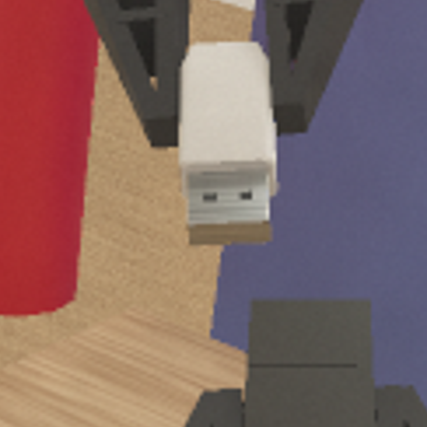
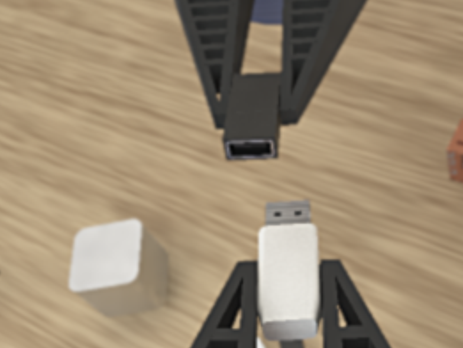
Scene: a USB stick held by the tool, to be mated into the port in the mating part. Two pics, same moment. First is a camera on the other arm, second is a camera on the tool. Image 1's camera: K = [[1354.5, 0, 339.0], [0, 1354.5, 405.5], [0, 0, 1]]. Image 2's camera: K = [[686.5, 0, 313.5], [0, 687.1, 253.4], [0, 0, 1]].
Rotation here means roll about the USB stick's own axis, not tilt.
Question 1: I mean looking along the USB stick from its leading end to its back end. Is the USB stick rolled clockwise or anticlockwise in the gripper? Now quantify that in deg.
Clockwise, 4 deg

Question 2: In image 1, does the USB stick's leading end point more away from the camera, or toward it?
Toward

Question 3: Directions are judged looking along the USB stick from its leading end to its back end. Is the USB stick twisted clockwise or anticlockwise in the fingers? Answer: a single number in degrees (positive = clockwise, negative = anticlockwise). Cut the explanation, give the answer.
4
